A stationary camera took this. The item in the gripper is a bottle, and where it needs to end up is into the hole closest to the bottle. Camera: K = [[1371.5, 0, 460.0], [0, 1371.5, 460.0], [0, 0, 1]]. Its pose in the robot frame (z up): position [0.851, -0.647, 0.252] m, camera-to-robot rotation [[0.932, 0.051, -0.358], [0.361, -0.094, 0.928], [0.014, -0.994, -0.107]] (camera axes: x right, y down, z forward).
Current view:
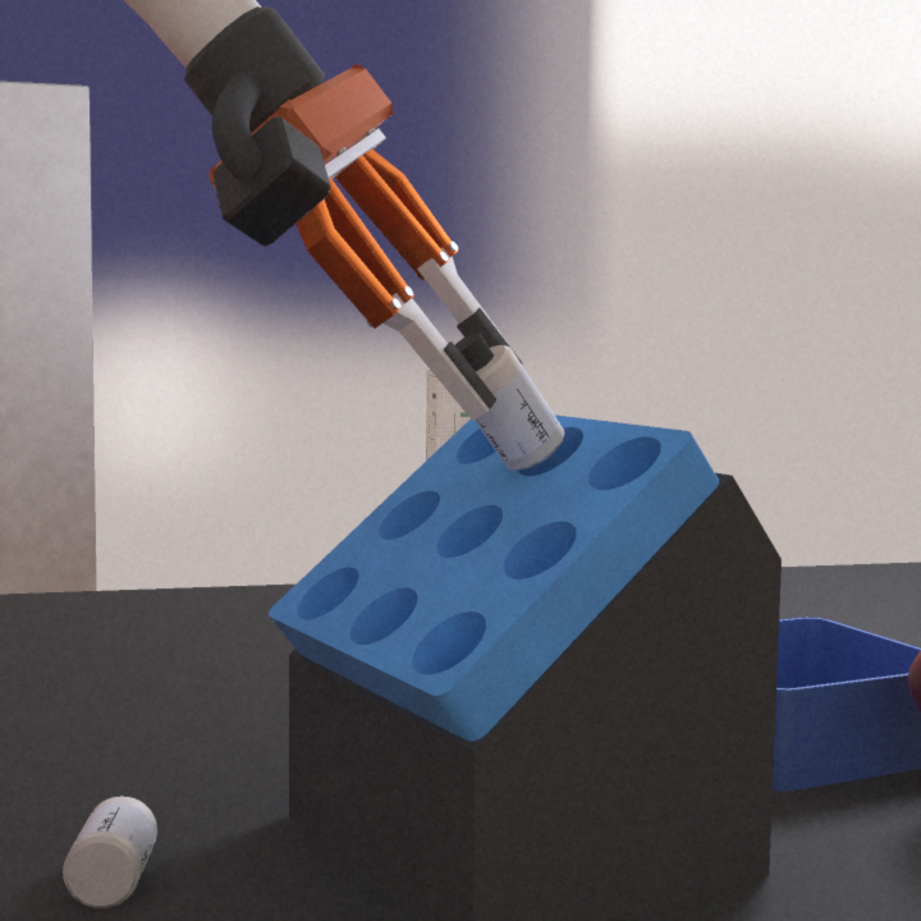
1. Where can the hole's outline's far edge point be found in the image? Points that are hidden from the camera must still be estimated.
x=541, y=437
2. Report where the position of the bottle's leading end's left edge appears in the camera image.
x=512, y=467
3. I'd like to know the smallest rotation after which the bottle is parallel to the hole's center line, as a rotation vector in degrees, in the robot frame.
[2, 1, 2]
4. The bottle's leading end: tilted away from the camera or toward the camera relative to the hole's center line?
Toward
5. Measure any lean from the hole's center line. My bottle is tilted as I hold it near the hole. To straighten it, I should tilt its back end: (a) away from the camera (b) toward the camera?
b
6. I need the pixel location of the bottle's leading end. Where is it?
x=537, y=451
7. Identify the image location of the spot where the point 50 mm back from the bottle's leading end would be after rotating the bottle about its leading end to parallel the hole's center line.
x=482, y=367
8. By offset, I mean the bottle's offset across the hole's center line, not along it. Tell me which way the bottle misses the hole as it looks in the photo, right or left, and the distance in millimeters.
Left, 5.1 millimeters
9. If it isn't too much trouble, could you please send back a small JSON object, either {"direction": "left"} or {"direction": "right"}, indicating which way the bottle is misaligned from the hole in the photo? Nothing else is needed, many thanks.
{"direction": "left"}
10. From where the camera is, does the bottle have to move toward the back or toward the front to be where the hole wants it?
front
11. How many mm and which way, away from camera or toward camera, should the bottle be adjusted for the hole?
2.1 mm toward the camera.
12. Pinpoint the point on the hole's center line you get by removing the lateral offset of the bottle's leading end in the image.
x=547, y=447
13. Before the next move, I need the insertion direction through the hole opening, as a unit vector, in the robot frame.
[0.38, 0.49, -0.78]
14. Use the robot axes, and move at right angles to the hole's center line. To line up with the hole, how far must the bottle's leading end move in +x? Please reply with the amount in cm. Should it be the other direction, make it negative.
0.50
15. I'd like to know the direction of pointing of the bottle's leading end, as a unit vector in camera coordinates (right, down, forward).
[0.53, 0.77, 0.35]
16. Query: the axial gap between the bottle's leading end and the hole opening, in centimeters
0.25 cm
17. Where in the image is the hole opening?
x=550, y=451
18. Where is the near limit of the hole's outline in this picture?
x=559, y=465
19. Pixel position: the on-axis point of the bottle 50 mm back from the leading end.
x=480, y=366
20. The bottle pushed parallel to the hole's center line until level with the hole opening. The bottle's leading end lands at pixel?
x=539, y=455
